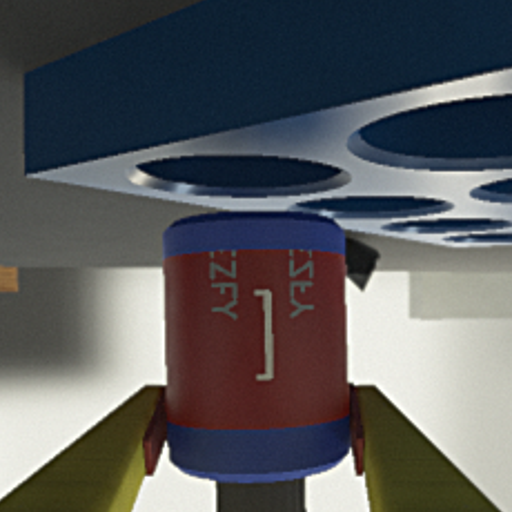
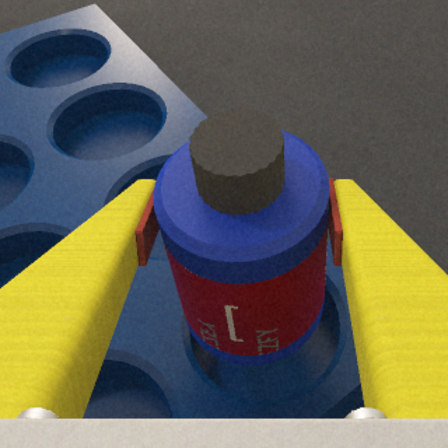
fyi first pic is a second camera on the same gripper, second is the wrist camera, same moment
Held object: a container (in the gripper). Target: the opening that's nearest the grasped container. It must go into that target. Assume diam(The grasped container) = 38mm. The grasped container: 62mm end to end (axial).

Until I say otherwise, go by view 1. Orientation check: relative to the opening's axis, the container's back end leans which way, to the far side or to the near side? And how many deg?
near side, 2°
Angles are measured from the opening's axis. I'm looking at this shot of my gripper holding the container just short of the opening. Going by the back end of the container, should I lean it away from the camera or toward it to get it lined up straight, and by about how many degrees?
Away from the camera, 2°
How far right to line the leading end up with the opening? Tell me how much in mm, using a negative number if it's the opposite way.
-3
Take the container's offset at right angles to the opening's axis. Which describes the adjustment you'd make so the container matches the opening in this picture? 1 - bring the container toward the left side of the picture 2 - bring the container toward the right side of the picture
1
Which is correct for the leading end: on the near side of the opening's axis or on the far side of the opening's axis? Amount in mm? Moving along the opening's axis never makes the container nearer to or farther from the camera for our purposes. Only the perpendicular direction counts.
0 mm
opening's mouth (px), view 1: x=240, y=180
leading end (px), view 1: x=254, y=224
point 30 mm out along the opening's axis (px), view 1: x=241, y=322
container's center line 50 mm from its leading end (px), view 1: x=260, y=461
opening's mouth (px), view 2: x=264, y=319
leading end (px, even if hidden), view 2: x=254, y=298
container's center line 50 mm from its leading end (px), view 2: x=240, y=179
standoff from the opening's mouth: 9 mm
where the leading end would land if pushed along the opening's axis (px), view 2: x=255, y=316
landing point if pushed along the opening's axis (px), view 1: x=253, y=180
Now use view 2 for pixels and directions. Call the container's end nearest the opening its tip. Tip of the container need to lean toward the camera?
Yes
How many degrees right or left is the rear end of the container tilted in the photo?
2° left.
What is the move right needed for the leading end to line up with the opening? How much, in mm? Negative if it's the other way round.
3
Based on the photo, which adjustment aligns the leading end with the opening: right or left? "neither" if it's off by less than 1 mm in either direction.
right
